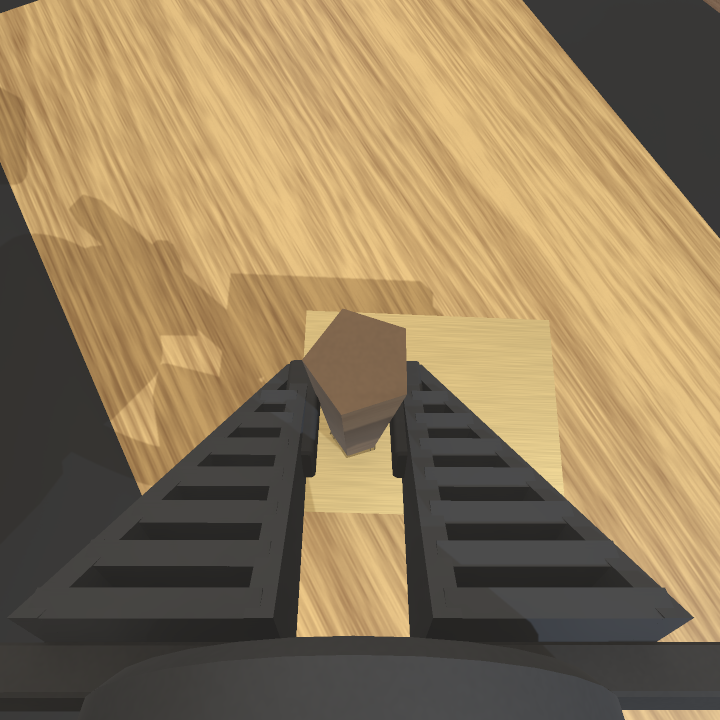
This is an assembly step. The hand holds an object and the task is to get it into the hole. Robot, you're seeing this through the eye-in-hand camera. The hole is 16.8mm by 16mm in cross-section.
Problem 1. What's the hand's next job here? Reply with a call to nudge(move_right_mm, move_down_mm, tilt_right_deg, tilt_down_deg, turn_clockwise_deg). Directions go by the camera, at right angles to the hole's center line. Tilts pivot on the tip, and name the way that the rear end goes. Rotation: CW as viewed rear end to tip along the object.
nudge(0.1, 0.1, 1, -1, 1)
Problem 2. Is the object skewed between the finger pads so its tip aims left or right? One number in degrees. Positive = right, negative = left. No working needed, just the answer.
0
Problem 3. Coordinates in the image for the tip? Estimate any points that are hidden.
(354, 433)
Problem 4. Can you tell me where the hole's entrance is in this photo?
(355, 433)
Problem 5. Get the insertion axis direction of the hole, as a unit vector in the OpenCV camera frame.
[-0.04, 0.27, 0.96]
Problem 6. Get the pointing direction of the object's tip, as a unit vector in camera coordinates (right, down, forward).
[-0.02, 0.25, 0.97]
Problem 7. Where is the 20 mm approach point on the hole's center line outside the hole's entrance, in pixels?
(356, 425)
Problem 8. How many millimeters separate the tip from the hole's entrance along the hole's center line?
Can't tell exactly from nearly end-on: about 0 to 16 mm. A side view would help.
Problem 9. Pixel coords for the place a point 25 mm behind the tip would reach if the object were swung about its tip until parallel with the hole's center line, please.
(357, 422)
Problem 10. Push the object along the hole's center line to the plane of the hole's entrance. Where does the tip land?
(354, 433)
